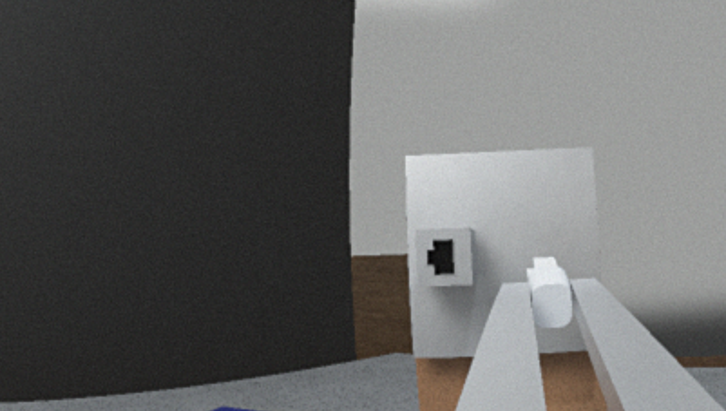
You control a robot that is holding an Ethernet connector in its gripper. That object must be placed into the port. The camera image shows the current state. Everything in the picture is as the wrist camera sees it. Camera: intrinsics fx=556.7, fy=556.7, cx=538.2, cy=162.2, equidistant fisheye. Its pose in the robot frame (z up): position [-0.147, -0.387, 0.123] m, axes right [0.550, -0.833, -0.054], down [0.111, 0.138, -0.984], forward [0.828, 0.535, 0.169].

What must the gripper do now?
Tilt the Ethernet connector's back end 13° up in the image, pivoting on its tip. Move the Ethernet connector 34 mm left and 5 mm up in the image. Then push it straight in.

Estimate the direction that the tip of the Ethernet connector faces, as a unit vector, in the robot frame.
[0.79, 0.57, 0.23]

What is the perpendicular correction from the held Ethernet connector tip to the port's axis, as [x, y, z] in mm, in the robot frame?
[-19.6, 27.1, 7.3]

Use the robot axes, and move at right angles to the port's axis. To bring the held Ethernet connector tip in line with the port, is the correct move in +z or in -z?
+z

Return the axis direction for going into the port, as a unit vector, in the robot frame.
[0.81, 0.59, 0.00]

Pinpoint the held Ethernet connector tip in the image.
(544, 275)

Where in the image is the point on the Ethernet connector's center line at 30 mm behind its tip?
(551, 303)

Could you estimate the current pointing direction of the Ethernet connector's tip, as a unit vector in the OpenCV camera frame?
[-0.05, -0.06, 1.00]

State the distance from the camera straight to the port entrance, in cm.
19.1 cm

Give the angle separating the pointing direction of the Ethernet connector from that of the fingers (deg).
0°

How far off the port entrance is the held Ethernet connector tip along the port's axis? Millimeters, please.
Unclear when looking along the axis: roughly 0 to 16 mm. A look from the side would help.

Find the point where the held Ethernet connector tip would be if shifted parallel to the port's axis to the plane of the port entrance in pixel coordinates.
(542, 274)

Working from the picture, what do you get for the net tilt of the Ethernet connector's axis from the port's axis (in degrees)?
13°
